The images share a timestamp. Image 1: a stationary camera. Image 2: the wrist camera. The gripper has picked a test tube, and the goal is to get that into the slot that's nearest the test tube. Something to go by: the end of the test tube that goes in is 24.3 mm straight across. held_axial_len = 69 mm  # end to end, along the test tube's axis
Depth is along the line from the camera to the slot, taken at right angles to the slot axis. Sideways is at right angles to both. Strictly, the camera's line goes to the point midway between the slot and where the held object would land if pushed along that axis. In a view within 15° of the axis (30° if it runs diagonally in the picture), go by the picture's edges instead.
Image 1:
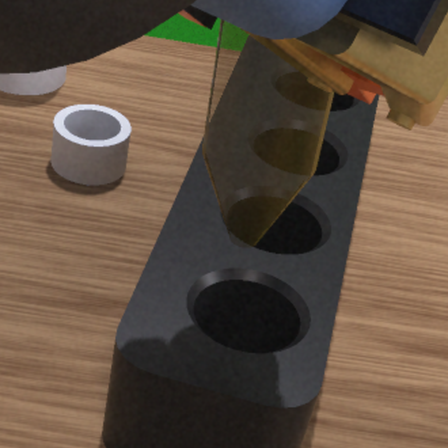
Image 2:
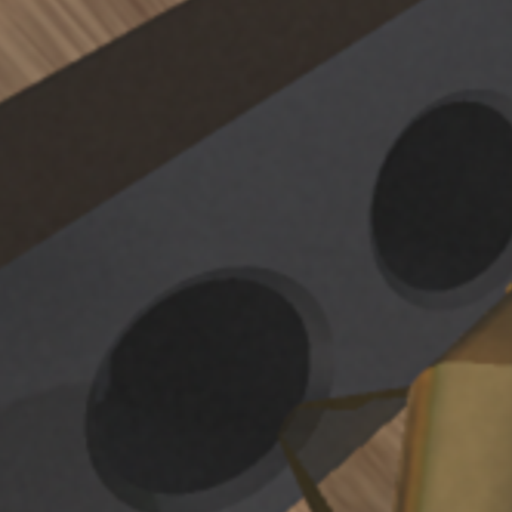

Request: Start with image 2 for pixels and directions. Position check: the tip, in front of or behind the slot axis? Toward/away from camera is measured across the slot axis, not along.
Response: In front
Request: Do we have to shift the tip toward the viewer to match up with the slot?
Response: No
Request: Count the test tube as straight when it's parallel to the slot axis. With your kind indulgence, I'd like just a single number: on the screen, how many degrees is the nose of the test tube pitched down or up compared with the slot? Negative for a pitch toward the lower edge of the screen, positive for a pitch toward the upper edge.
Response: -2°
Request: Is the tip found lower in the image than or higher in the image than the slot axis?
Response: Higher
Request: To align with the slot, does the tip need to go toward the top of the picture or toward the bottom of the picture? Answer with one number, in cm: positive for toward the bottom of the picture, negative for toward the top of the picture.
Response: 0.1
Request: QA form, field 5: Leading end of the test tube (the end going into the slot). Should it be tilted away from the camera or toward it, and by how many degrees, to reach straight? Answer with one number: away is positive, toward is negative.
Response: -2°
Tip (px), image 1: (243, 239)
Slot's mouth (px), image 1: (248, 308)
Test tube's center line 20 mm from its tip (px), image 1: (257, 163)
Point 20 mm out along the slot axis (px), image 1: (265, 243)
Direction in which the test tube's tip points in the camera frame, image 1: [-0.11, 0.76, 0.64]
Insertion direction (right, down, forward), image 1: [-0.14, 0.74, 0.65]
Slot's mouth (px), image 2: (220, 392)
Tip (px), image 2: (306, 429)
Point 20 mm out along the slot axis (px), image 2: (331, 455)
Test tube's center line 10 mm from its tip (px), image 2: (368, 460)
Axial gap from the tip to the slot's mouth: 2.0 cm
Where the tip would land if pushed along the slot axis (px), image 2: (194, 367)
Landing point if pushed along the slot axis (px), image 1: (228, 305)
